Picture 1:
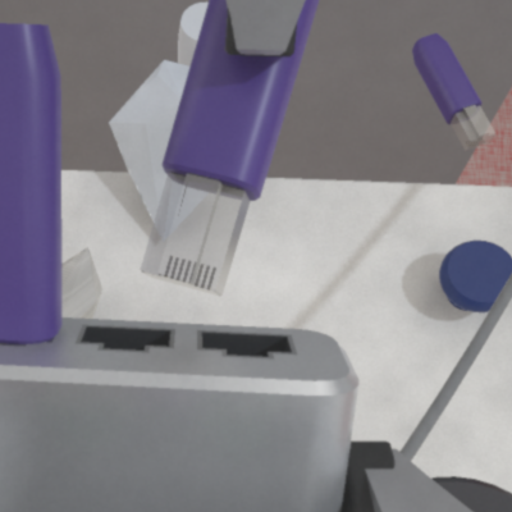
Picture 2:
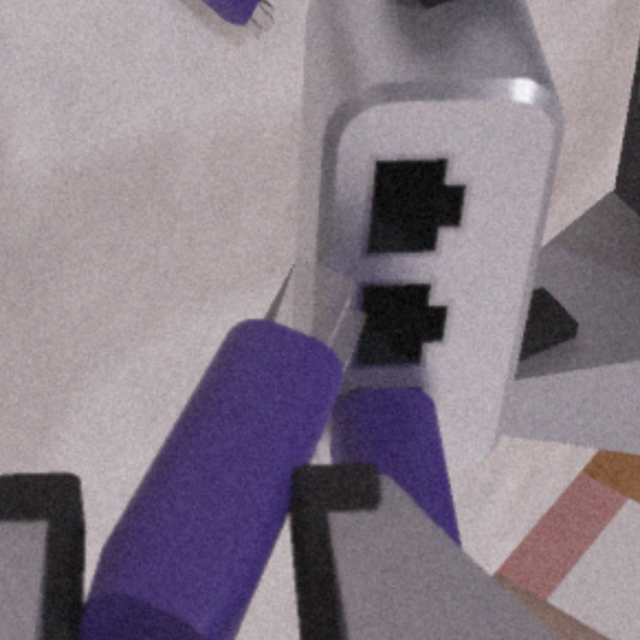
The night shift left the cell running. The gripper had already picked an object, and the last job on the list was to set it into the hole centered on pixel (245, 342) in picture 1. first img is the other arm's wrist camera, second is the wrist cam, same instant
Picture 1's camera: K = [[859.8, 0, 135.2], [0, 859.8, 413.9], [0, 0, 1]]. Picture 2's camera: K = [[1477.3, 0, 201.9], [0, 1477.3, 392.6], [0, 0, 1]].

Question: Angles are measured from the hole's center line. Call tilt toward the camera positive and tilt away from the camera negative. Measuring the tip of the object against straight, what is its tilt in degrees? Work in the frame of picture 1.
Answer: +20°
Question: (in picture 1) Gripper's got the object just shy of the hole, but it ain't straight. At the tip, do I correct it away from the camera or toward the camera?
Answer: Away
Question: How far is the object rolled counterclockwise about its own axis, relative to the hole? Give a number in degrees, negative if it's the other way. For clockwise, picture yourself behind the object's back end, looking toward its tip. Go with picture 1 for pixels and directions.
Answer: -14
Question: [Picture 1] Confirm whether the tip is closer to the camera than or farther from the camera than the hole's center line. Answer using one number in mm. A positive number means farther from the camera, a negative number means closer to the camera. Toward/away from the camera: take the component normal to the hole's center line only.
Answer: 9.4
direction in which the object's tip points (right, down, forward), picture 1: [-0.28, 0.96, 0.09]
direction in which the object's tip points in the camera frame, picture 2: [0.30, -0.52, 0.80]
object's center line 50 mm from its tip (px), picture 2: [157, 619]
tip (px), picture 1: [181, 284]
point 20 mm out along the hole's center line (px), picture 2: [433, 344]
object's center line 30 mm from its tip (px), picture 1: [239, 84]
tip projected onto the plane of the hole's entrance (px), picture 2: [307, 278]
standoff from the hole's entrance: 5.3 mm
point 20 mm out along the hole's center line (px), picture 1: [258, 197]
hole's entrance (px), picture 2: [406, 207]
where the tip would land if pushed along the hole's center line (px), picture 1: [179, 318]
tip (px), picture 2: [311, 312]
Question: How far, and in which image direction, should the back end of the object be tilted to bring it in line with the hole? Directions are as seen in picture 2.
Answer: 16° to the right
